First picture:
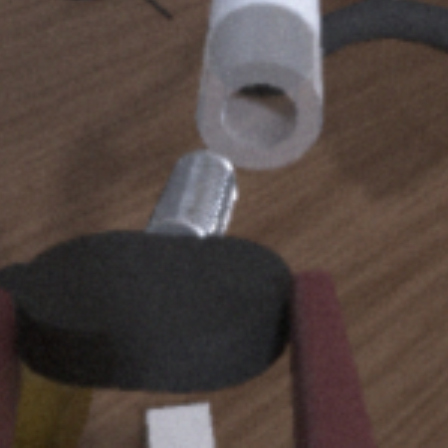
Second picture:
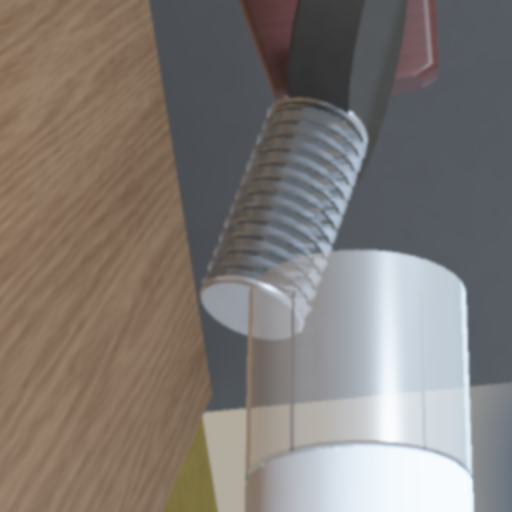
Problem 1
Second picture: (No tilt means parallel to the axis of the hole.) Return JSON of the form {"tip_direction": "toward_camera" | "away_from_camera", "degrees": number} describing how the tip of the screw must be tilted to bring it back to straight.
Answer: {"tip_direction": "away_from_camera", "degrees": 5}

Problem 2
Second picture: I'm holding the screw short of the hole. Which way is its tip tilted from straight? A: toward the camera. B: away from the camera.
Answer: A

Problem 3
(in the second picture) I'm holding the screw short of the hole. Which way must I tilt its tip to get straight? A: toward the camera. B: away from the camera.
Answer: B

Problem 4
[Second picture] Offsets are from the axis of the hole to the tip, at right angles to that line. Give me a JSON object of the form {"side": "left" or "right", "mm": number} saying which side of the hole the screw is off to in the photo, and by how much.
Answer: {"side": "left", "mm": 7}

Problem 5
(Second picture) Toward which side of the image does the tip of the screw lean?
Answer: Left

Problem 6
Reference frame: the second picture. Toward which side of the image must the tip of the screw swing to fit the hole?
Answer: Right

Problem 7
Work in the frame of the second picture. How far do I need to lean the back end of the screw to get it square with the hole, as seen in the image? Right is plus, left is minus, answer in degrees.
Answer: -17°

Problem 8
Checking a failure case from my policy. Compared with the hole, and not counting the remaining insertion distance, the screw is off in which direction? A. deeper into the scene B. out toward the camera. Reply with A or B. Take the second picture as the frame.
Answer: A

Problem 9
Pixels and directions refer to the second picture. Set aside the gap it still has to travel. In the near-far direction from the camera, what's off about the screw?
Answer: It's too far from the camera.

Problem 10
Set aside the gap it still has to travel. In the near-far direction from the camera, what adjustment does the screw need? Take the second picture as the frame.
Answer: Move it nearer the camera.
